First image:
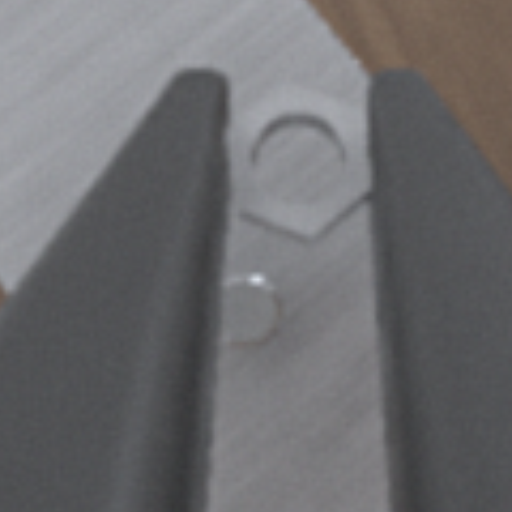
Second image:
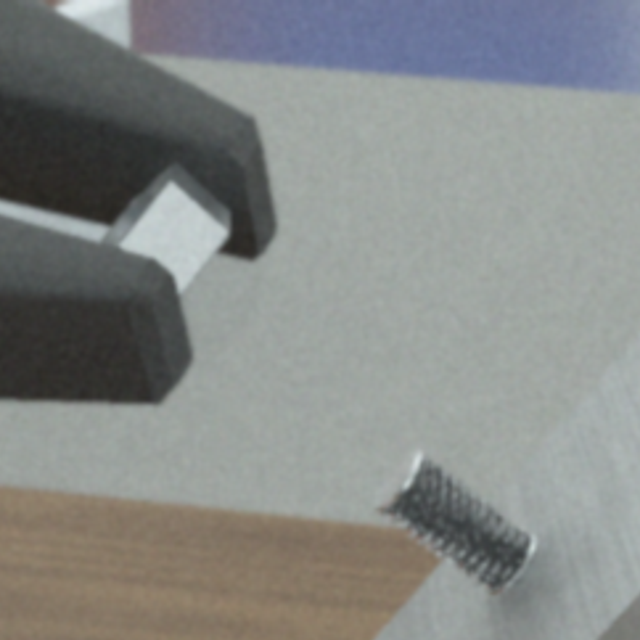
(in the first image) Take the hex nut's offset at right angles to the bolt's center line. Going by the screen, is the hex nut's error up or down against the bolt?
The error is up on the screen.

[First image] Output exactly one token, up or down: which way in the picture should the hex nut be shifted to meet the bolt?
down

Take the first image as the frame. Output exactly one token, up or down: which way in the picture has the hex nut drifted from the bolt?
up

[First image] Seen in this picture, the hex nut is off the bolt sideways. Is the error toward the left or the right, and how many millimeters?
Toward the right, 5.1 mm

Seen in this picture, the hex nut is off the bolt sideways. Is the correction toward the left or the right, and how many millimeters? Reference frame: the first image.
Toward the left, 5.1 mm

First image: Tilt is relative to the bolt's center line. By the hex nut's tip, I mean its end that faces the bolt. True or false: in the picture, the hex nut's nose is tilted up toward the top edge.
False
